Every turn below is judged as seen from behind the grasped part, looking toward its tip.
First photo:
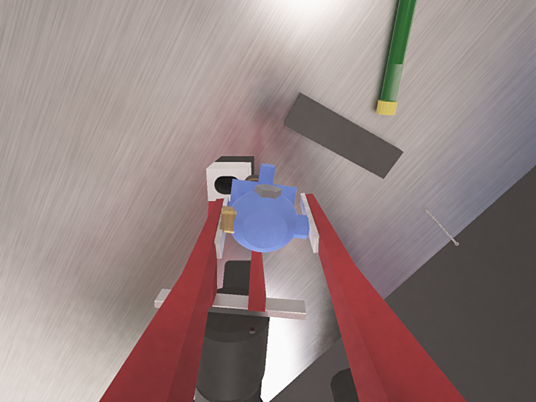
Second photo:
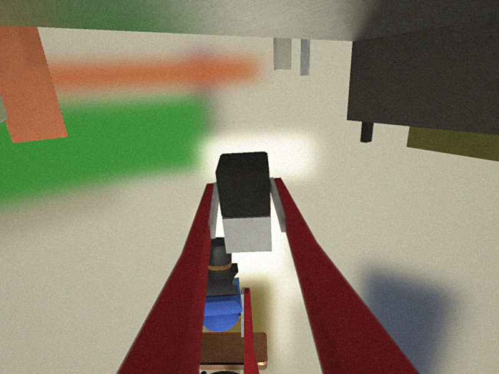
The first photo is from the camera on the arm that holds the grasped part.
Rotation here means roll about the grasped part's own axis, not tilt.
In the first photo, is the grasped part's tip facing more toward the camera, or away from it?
away
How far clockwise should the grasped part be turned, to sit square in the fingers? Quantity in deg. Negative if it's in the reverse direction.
-11
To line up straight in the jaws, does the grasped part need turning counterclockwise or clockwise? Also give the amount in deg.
counterclockwise, 11°
